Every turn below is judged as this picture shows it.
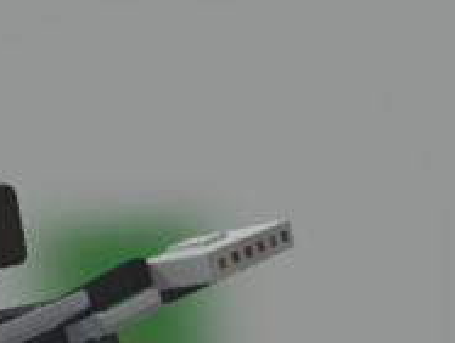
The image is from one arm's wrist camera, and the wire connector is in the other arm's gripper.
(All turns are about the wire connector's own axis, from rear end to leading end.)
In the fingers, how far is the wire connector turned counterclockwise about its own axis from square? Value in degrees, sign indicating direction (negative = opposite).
8.5
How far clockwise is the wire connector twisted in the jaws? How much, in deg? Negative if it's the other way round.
-8.5
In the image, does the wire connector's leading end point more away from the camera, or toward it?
Toward
